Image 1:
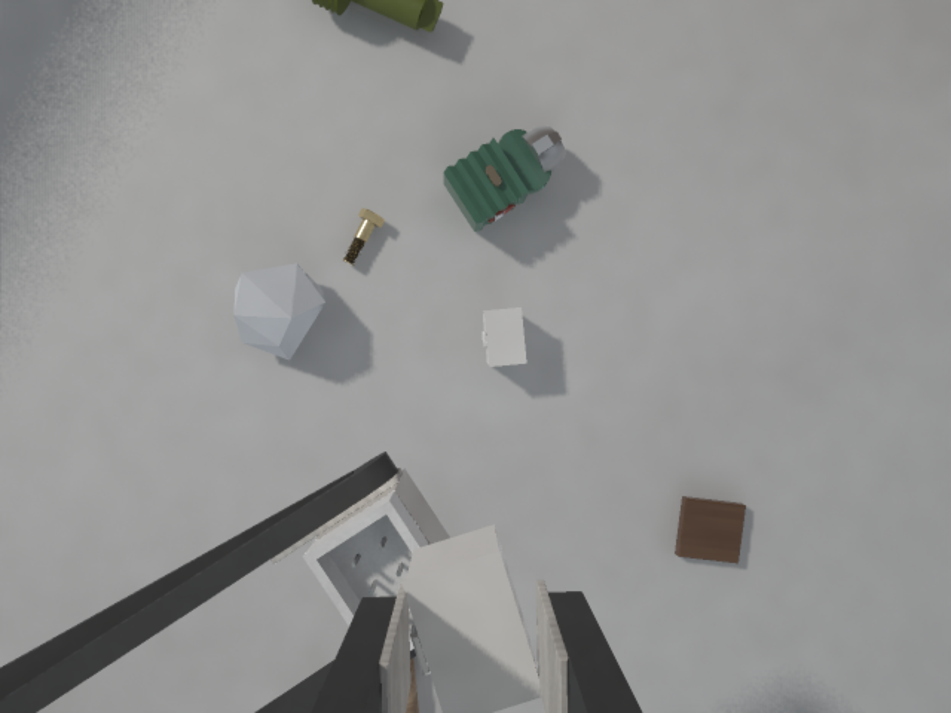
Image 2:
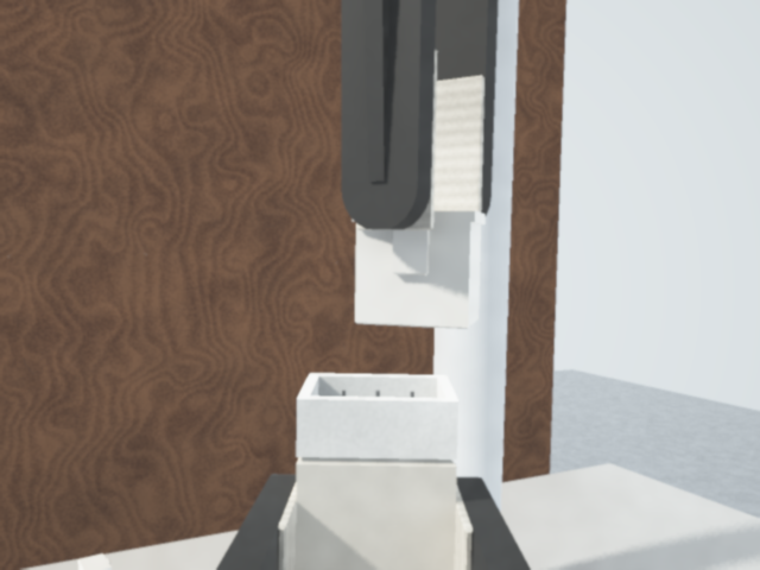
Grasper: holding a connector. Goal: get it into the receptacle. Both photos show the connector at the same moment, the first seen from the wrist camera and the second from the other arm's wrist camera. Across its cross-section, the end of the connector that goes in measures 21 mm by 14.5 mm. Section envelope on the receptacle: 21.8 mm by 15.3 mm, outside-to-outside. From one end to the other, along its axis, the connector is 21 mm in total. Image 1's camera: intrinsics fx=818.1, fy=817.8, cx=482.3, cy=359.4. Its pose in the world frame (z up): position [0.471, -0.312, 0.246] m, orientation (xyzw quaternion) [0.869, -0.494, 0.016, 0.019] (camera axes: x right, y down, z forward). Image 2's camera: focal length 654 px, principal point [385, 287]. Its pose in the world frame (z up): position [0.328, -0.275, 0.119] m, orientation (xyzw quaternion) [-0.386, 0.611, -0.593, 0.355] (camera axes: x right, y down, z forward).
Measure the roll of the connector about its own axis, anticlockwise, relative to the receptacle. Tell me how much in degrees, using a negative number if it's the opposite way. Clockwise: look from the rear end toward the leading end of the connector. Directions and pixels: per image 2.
-16
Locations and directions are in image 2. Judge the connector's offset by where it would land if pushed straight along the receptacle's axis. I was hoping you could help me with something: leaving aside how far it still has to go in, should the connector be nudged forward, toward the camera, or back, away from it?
forward
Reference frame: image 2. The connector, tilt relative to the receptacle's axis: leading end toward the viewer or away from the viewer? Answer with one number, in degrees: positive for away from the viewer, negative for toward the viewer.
-1
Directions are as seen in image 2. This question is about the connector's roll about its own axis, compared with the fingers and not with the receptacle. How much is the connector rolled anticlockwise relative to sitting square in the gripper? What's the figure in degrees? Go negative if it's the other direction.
16
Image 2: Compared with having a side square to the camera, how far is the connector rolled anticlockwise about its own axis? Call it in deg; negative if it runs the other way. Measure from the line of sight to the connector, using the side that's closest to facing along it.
-12
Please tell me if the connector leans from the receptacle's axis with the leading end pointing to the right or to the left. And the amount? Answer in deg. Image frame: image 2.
0 deg
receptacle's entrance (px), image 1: [384, 586]
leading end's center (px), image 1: [472, 594]
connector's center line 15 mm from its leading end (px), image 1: [472, 625]
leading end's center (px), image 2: [418, 321]
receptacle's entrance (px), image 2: [378, 386]
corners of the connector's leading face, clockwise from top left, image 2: [354, 323], [376, 315], [478, 320], [468, 329]
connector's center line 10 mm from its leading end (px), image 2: [419, 269]
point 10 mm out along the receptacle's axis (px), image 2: [379, 328]
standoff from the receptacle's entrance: 9.3 mm
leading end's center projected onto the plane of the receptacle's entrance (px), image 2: [417, 369]
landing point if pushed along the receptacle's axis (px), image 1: [472, 578]
